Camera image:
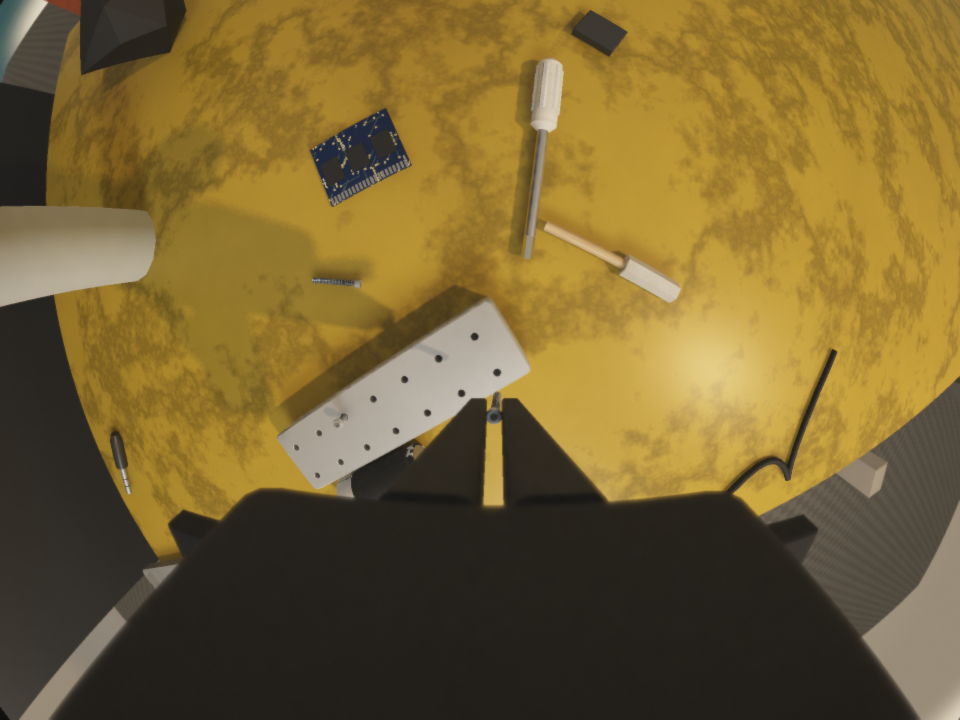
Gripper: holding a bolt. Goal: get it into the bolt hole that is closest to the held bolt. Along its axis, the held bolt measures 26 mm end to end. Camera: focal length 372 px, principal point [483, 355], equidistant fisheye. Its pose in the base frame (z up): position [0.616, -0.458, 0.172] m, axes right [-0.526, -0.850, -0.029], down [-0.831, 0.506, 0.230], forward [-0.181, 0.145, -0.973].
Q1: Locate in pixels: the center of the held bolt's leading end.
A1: [497, 395]
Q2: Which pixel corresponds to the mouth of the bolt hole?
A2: [497, 372]
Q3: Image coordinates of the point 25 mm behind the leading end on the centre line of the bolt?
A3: [494, 416]
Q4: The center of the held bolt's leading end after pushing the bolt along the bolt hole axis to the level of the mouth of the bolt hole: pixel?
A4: [497, 375]
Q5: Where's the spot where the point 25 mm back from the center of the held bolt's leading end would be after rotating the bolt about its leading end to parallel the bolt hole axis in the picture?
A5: [498, 423]
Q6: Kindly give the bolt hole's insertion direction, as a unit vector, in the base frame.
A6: [0.00, 0.00, -1.00]
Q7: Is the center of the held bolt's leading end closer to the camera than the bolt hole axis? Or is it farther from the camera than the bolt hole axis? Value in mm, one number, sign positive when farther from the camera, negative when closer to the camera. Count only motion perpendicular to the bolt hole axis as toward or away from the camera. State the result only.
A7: 1
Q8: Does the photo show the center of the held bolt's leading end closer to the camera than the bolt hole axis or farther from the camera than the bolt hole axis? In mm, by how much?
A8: Farther, 1 mm
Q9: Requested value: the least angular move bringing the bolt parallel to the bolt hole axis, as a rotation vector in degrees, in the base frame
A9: [0, -6, 0]
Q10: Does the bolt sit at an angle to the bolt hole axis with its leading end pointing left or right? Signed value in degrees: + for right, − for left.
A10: 3
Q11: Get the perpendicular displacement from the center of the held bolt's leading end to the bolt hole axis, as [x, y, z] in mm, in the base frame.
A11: [0.9, -0.5, 0.0]
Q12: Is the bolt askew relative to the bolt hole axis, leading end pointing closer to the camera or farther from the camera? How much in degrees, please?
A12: Farther, 5°
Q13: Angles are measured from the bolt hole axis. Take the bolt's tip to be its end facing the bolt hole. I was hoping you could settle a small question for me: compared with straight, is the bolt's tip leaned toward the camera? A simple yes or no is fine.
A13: No
